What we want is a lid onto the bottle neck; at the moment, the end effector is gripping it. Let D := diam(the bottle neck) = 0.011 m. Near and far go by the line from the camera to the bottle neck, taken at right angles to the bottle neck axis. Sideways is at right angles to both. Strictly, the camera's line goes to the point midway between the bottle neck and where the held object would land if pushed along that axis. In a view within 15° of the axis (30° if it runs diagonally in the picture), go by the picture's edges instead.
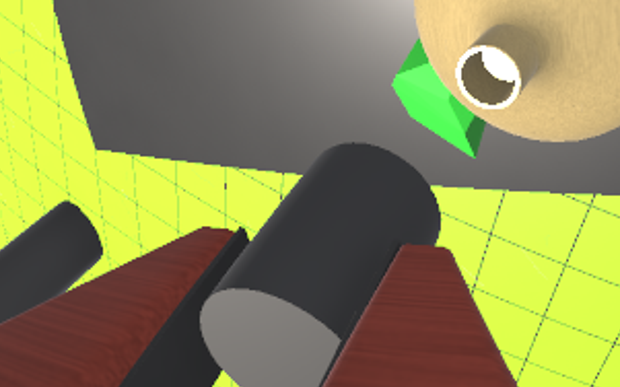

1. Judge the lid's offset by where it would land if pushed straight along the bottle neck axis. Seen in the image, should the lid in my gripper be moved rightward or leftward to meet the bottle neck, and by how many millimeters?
Rightward, 1 mm
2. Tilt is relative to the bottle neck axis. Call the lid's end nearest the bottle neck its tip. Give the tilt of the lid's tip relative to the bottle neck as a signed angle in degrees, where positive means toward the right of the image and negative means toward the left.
-5°
